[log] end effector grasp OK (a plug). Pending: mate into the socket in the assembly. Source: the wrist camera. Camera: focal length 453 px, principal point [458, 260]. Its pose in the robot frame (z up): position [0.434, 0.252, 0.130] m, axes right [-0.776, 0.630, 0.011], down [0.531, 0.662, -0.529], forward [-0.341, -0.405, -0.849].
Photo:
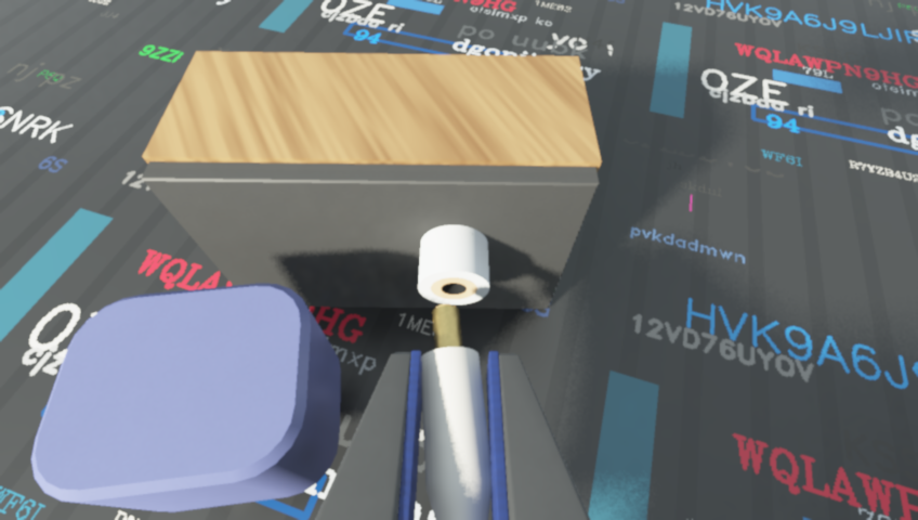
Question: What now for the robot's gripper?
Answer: Swing the plug's back end 5 degrees to the left, pivoting on its tip. Move the plug 2 mm to the right and 5 mm away from the viewer. Then guide it straight in.

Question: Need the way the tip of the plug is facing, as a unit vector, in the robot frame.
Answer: [-0.56, -0.83, -0.01]

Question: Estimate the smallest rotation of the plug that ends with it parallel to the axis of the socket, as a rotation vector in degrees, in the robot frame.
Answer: [0, 0, -5]

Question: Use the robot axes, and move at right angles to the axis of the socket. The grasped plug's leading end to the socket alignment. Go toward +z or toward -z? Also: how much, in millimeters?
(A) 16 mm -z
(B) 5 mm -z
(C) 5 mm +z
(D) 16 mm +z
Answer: B

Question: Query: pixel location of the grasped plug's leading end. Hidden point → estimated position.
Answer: [445, 307]

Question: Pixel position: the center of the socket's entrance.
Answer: [453, 288]

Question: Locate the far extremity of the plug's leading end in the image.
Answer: [445, 311]

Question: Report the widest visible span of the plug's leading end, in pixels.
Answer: 18 px

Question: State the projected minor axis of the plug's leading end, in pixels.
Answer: 8 px

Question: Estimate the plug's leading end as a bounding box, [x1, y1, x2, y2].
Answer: [436, 303, 454, 312]

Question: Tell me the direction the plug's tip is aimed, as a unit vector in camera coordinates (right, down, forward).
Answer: [-0.09, -0.84, 0.53]

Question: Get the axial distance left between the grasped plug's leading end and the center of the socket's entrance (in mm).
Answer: 7 mm

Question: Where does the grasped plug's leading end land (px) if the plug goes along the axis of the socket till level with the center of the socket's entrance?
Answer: [446, 277]
